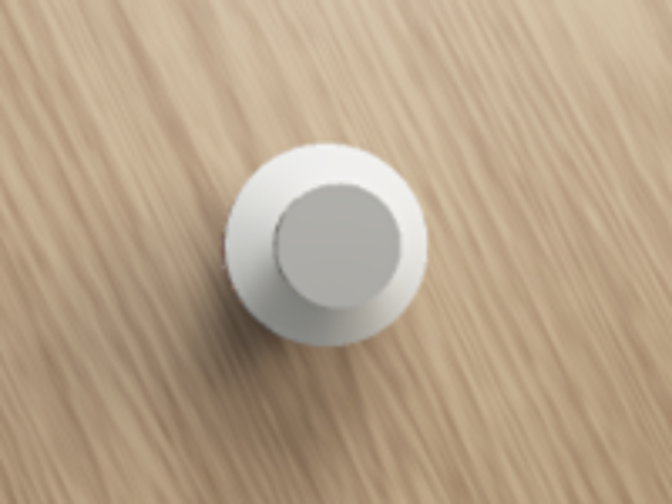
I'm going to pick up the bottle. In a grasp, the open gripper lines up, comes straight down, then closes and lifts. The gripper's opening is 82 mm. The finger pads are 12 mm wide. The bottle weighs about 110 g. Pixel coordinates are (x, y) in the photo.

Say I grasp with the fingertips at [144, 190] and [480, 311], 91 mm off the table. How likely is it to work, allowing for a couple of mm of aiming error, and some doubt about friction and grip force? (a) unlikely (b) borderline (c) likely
c
